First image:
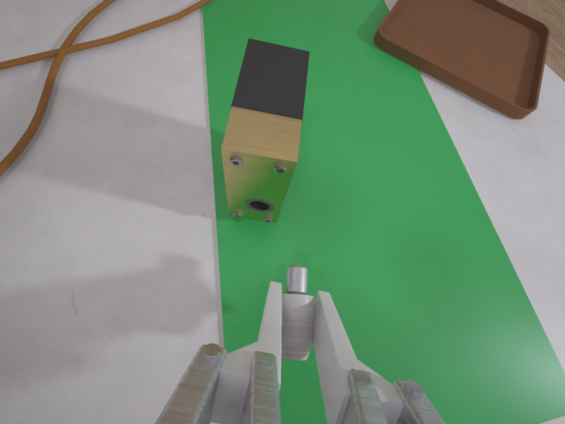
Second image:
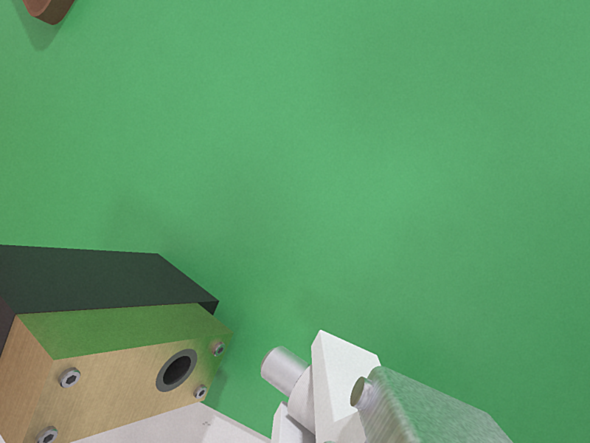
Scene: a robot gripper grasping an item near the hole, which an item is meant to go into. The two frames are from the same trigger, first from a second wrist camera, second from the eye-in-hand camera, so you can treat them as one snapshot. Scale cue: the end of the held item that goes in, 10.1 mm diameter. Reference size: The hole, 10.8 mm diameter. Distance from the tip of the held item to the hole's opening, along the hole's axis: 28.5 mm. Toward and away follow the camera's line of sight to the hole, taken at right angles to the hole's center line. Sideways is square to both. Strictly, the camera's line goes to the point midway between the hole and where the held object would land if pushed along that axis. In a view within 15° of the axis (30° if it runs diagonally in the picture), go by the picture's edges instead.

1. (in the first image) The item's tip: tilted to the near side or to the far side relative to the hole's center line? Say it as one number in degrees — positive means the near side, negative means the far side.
0.4
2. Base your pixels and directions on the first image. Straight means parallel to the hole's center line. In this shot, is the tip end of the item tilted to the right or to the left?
It's tilted to the left.
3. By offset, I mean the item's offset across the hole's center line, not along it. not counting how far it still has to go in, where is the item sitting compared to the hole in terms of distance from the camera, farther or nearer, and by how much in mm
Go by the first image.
farther, 2.3 mm
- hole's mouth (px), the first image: (259, 205)
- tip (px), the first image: (297, 266)
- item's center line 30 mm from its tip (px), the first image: (294, 333)
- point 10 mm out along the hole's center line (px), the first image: (256, 223)
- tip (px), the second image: (269, 359)
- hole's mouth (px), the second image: (177, 370)
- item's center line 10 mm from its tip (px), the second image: (296, 378)
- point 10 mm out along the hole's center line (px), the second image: (196, 389)
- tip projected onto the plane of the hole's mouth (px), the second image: (204, 307)
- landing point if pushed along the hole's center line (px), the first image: (302, 213)
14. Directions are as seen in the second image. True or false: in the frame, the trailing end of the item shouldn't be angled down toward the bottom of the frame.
False
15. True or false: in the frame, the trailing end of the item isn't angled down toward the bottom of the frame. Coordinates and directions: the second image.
True
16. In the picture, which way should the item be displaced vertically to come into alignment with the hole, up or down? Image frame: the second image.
Down
